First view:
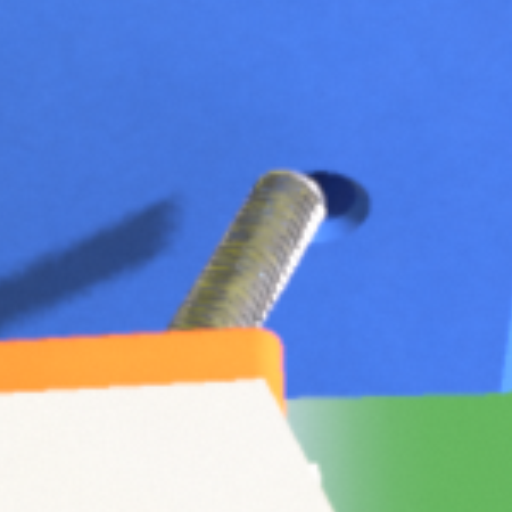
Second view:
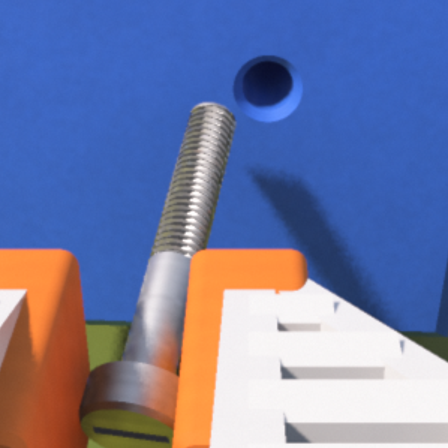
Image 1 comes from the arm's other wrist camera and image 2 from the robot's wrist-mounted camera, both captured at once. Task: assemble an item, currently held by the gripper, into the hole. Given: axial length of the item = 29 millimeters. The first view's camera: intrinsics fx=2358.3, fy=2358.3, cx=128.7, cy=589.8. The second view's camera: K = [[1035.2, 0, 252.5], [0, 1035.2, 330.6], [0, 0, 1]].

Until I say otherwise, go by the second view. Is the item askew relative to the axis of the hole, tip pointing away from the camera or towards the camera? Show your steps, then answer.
Tip at (213, 118)
20 mm back along its center line: (161, 319)
If it were straight, that would be at (203, 236)
The difference has a component of 98.2 px away from the camera
At about 12.49 px/mm, that's 98.2 / 12.49 = 7.9 mm
Its back end leans asin(7.9 / 20) = 23° that way, so its tip points towards the camera
So: towards
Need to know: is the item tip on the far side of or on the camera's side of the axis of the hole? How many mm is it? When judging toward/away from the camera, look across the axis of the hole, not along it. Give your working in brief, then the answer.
The second view: tip at (213, 118), hole at (267, 89)
The first view: tip at (290, 198), hole at (316, 207)
Let g be the gap along the axis, d the offset away from the second view's camera, and s the offset to the right in the second view
s ≈ -4.4 mm
In the second view it looks 2.2 mm out along the axis: 0.36 g + 0.93 d + 0.07 s = 2.2
In the first view it looks -0.6 mm out along the axis: 0.76 g - 0.03 d + 0.65 s = -0.6
Solving: g = 3.0 mm, d = 1.5 mm
So: far side, 1.5 mm
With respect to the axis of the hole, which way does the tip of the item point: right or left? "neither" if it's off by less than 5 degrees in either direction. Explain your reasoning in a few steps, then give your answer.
Tip at (213, 118)
20 mm back along its center line: (161, 319)
If it were straight, that would be at (203, 236)
The difference has a component of 45.1 px left
At about 14.59 px/mm, that's 45.1 / 14.59 = 3.1 mm
Its back end leans asin(3.1 / 20) = 9° that way, so its tip points right
So: right
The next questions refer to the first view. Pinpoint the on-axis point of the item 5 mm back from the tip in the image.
(254, 259)
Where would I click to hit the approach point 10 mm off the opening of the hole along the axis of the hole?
(324, 357)
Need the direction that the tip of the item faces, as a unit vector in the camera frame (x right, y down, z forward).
[0.40, -0.71, 0.58]
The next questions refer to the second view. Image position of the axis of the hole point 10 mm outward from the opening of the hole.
(269, 137)
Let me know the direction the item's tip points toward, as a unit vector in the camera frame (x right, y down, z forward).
[0.17, -0.83, 0.54]
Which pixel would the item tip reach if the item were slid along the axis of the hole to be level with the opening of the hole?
(214, 104)
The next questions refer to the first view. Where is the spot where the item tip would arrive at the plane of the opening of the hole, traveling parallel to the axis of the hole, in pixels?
(288, 152)
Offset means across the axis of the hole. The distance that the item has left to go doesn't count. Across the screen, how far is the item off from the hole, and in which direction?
1.3 mm to the left
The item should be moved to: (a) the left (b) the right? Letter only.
b
